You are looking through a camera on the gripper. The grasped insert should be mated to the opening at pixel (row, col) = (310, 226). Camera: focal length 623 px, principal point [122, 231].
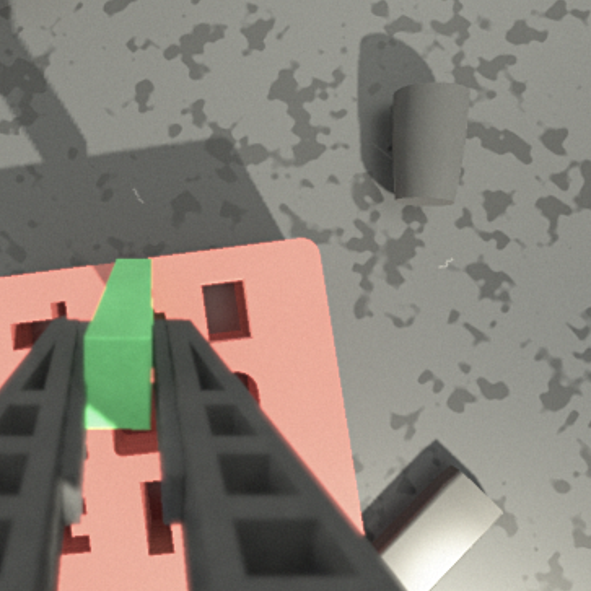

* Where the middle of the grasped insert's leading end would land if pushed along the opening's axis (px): [135, 283]
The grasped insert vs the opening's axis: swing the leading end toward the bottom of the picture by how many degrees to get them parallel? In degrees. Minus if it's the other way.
11
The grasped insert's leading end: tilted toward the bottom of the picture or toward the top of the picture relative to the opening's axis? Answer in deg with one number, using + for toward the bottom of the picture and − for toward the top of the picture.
-11
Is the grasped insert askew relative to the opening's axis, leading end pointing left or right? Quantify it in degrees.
Left, 1 degree
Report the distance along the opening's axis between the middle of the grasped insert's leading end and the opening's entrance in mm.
Can't tell exactly from nearly end-on: probably 0 to 7 mm. A look from the side would settle it.
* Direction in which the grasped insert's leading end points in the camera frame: [0.05, -0.10, 0.99]
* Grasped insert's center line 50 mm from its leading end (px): [126, 333]
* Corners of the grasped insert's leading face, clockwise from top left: [117, 258], [152, 258], [152, 308], [117, 307]
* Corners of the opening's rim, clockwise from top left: [201, 285], [242, 279], [251, 336], [209, 341]
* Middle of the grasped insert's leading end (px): [134, 283]
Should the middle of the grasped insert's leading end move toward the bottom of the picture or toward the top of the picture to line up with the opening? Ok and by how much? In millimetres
Down, 7 mm
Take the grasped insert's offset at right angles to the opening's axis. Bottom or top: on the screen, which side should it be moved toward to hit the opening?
bottom
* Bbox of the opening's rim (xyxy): [201, 279, 251, 341]
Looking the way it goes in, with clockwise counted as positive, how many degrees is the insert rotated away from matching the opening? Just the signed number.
+8
